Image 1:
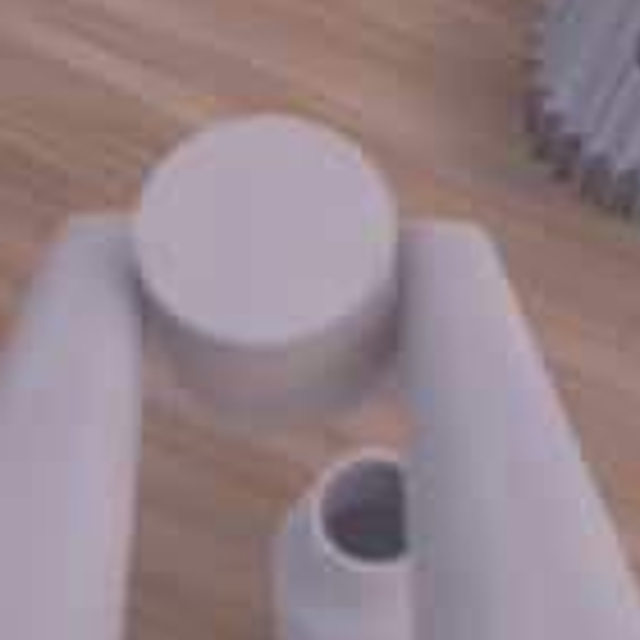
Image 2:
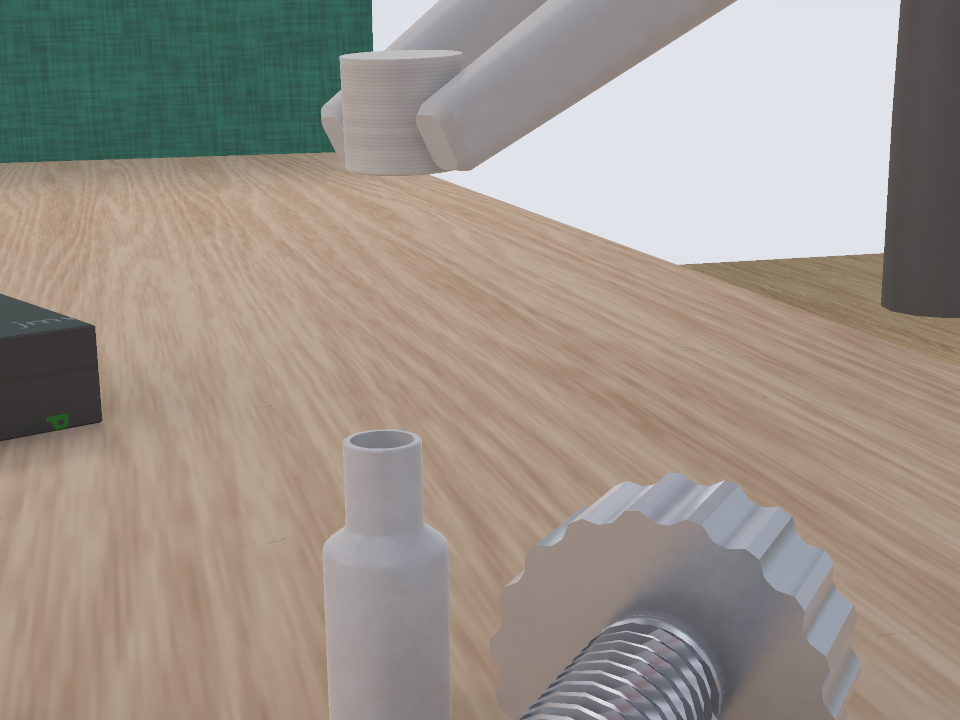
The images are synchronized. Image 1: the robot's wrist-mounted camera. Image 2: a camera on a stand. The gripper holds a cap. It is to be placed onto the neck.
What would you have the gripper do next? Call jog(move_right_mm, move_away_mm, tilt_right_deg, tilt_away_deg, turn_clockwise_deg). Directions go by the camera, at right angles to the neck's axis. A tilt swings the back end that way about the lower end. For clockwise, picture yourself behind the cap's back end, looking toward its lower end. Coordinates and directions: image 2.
jog(-4.6, 6.4, 1, 4, 0)
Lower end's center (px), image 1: x=279, y=330
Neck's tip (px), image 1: x=374, y=510
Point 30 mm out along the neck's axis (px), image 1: x=382, y=393
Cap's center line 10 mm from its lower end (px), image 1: x=269, y=266
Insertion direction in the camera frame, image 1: [0.02, 0.42, 0.91]
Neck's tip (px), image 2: x=382, y=439
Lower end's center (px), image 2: x=405, y=166
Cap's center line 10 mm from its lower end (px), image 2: x=402, y=96
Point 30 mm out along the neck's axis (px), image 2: x=376, y=247
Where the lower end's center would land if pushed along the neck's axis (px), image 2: x=413, y=450
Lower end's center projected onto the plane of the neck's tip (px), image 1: x=288, y=508

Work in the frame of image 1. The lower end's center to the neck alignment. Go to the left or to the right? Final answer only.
Right

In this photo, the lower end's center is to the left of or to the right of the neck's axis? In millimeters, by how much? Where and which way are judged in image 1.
7.9 mm left
